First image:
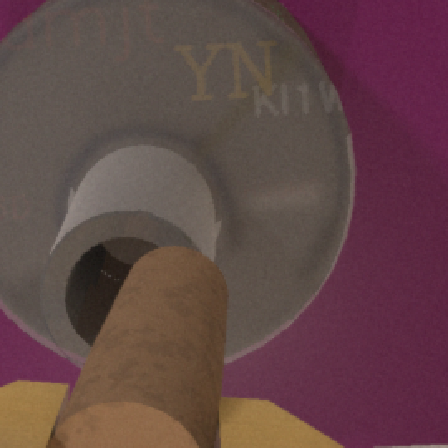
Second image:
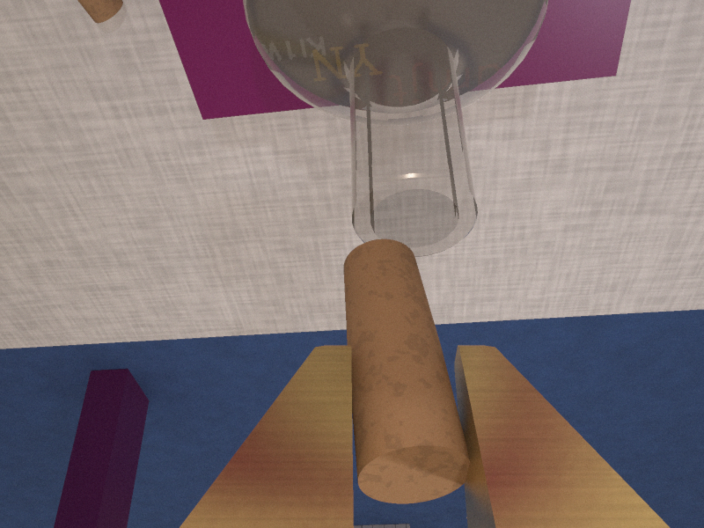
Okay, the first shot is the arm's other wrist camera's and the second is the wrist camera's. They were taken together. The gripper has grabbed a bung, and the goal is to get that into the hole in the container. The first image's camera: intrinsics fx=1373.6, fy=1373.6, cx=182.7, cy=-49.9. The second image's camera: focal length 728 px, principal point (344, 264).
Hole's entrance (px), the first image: (126, 297)
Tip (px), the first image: (176, 295)
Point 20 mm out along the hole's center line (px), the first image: (113, 360)
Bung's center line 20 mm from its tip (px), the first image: (152, 383)
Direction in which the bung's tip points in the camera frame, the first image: [0.11, -0.18, 0.98]
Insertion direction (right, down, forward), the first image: [0.02, -0.06, 1.00]
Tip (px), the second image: (379, 265)
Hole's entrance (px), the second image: (414, 219)
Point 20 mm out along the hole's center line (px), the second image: (423, 324)
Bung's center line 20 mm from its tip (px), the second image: (396, 367)
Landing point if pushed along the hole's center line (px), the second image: (378, 231)
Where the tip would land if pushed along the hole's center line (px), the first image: (178, 276)
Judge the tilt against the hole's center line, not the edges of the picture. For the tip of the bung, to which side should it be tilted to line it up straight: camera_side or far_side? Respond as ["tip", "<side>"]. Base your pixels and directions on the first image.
["tip", "far_side"]
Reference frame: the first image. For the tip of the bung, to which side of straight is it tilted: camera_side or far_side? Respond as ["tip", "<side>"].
["tip", "camera_side"]
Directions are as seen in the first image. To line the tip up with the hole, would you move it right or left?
Left
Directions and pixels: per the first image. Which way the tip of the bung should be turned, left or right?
It should be turned to the left.
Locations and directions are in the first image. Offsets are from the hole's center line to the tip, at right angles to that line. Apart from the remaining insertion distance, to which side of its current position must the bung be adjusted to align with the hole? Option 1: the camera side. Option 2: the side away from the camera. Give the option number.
2
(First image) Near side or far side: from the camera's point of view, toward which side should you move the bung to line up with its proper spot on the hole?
Far side
